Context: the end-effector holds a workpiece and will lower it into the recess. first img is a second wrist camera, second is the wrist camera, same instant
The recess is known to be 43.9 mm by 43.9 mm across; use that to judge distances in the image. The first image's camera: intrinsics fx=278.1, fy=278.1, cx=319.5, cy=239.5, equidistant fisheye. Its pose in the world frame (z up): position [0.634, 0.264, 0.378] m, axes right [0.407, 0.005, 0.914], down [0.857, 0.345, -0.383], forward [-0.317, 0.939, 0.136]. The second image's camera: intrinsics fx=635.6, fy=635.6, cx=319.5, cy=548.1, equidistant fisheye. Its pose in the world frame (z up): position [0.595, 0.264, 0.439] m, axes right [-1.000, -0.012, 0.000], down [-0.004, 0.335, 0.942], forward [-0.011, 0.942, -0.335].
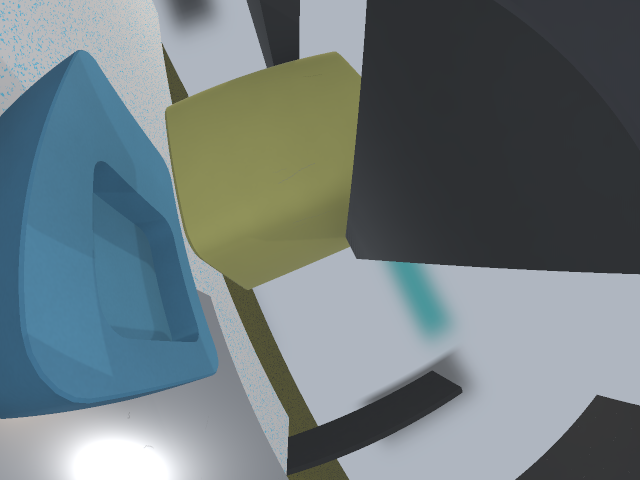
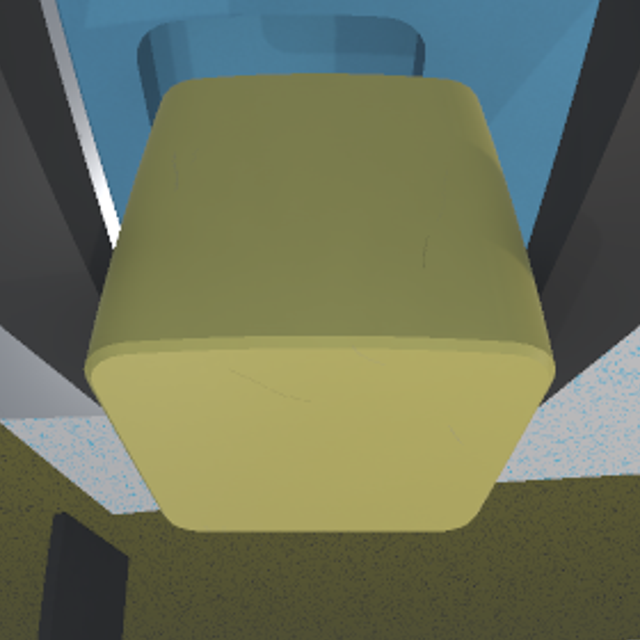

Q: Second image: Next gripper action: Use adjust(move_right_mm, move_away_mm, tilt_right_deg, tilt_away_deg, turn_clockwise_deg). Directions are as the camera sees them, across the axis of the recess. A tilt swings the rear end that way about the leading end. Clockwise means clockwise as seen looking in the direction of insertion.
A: adjust(-6.1, 2.1, 0, 0, 1)
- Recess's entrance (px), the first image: x=147, y=259
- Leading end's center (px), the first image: x=204, y=205
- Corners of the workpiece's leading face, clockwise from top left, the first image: x=163, y=104, x=213, y=185, x=247, y=290, x=188, y=250
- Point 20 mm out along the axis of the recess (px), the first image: x=212, y=229
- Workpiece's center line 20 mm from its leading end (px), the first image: x=277, y=175
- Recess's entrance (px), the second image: x=282, y=129
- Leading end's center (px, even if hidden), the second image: x=320, y=191
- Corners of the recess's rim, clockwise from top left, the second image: x=130, y=26, x=430, y=20, x=400, y=225, x=172, y=227
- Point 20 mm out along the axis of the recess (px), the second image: x=276, y=200
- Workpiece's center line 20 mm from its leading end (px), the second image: x=320, y=290
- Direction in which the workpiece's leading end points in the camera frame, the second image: [0.00, -0.94, 0.33]
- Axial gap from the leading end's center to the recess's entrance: 20.2 mm
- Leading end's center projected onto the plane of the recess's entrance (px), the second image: x=320, y=120
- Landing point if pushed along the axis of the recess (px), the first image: x=140, y=236
